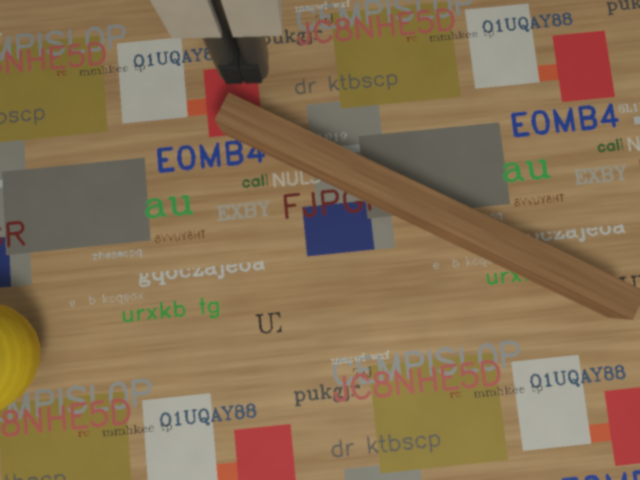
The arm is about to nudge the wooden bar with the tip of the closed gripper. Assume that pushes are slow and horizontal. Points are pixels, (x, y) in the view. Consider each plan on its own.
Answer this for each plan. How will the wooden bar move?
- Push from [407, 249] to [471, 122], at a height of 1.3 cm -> It slides, and turns counterclockwise by about 30° (seen from above).
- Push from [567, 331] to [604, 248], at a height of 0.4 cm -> It slides, and turns counterclockwise by about 15° (seen from above).
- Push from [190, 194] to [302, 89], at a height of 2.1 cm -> It slides, and turns clockwise by about 20° (seen from above).
